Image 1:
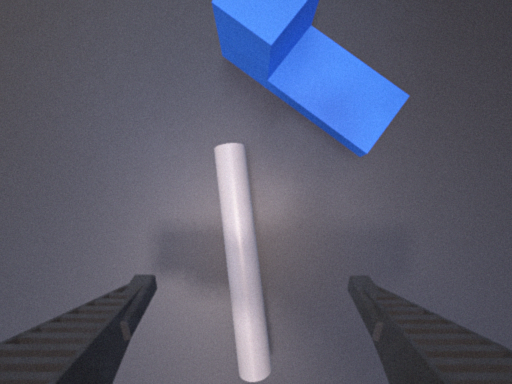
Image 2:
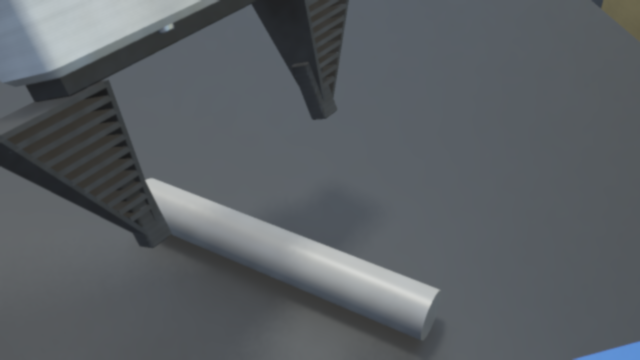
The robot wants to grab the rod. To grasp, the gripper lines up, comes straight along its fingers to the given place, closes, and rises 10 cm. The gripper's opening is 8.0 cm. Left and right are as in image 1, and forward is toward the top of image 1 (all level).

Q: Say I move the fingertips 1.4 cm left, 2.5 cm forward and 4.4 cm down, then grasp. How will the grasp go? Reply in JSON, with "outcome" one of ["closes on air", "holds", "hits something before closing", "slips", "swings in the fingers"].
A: {"outcome": "holds"}

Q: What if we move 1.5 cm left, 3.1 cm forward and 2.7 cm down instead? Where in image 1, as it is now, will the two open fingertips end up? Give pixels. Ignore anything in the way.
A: (150, 208) and (298, 209)

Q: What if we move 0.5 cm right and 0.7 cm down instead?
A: (173, 277) and (352, 278)
